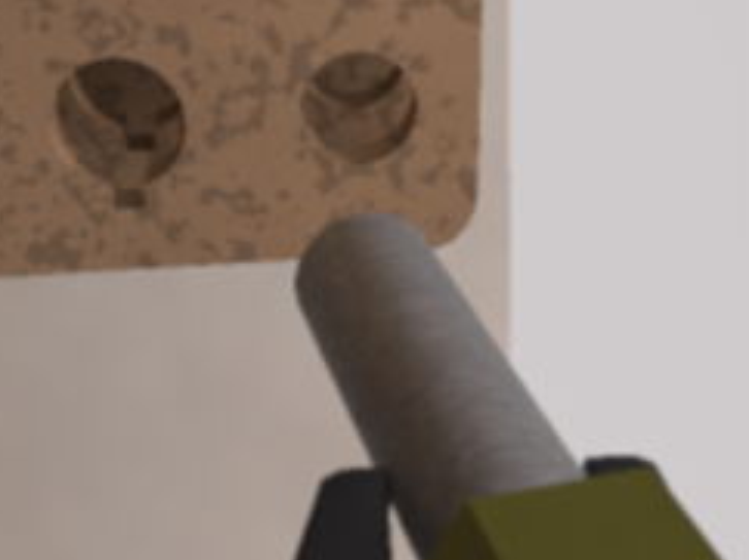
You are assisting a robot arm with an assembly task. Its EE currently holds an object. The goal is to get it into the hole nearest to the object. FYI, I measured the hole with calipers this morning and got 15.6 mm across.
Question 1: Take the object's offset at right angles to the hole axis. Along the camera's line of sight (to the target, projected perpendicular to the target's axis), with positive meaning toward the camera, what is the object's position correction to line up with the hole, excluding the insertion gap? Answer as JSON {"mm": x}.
{"mm": 1.6}
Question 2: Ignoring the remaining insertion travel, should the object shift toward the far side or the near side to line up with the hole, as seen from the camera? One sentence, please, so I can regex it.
It should shift toward the near side.
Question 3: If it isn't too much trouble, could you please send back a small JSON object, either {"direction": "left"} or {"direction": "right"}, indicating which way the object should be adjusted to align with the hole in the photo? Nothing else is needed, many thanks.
{"direction": "right"}
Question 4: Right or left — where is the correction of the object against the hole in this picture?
Right
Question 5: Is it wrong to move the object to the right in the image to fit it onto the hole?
No
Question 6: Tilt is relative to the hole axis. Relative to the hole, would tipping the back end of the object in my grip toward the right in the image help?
No
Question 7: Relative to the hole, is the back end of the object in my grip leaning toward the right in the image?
Yes
